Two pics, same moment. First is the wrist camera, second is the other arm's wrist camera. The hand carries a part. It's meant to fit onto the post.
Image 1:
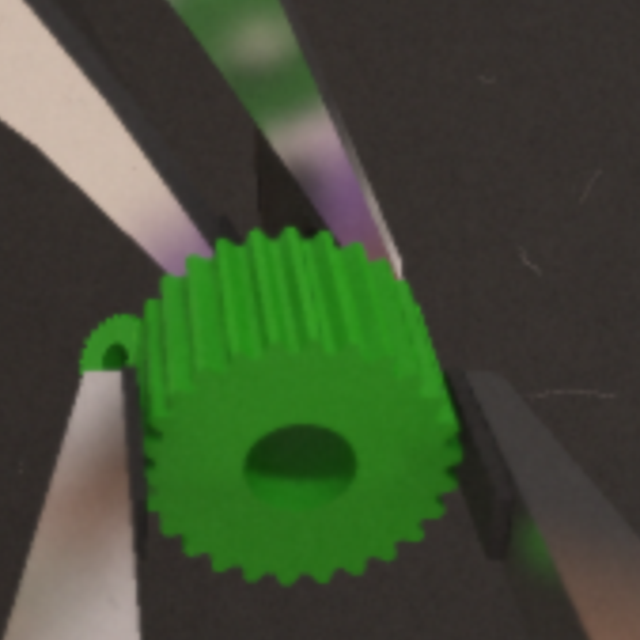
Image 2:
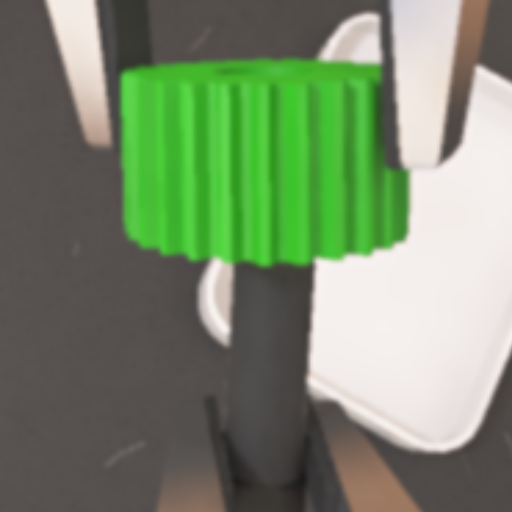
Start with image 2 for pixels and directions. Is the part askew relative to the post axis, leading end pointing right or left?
right
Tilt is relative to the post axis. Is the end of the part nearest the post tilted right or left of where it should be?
right
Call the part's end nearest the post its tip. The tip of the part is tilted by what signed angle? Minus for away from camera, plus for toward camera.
+2°
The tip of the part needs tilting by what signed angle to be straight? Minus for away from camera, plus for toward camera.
-2°
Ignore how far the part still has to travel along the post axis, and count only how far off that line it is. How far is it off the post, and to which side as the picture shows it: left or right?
1.7 mm to the left
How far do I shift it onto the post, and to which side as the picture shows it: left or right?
1.7 mm to the right
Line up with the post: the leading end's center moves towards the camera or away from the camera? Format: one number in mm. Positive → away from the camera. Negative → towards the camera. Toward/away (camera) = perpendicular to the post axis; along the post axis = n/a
21.8
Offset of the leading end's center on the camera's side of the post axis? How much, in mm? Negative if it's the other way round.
21.8
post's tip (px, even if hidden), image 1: (321, 414)
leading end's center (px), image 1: (278, 347)
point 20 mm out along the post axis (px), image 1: (332, 522)
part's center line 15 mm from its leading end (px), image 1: (293, 429)
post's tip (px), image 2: (274, 260)
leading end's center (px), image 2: (264, 228)
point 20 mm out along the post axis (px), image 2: (282, 134)
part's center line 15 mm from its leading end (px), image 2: (263, 117)
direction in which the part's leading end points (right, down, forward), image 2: [0.03, 0.99, 0.12]
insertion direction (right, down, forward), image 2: [-0.03, 0.99, 0.16]
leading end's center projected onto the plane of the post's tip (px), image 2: (260, 306)
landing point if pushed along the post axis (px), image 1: (274, 294)
